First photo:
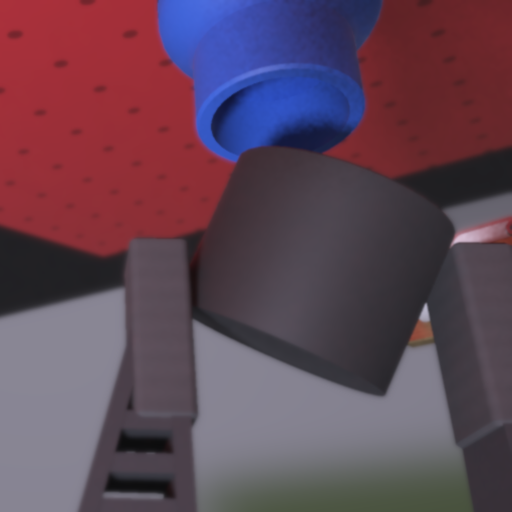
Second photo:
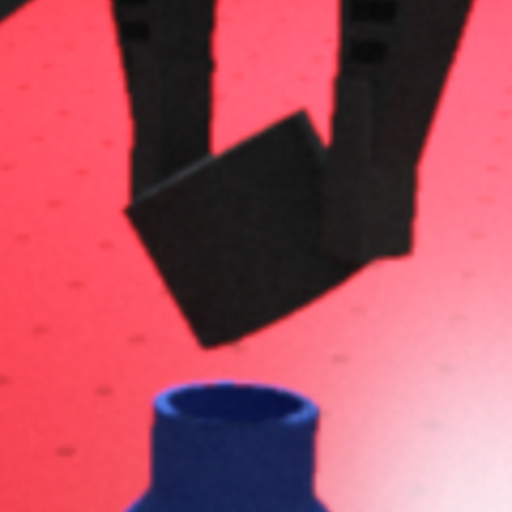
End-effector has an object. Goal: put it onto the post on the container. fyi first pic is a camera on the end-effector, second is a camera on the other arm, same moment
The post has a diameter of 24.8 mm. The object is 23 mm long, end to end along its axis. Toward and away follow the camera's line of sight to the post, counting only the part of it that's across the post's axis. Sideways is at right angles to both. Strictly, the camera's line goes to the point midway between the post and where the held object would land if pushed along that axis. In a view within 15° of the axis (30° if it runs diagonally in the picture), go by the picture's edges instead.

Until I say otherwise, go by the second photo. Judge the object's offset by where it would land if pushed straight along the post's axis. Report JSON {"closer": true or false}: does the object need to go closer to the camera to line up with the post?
{"closer": false}
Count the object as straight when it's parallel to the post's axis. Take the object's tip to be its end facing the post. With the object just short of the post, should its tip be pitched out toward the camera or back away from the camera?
Back away from the camera
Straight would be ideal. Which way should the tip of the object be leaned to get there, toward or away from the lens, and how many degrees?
Away from the lens, 3°
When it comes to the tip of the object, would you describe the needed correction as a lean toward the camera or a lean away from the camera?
Away
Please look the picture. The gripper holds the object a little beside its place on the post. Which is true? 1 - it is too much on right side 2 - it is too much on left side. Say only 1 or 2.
1
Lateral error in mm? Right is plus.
7 mm
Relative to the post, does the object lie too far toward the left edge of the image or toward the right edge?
It lies too far toward the right edge.
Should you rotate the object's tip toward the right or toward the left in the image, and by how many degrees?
Toward the left, 32°
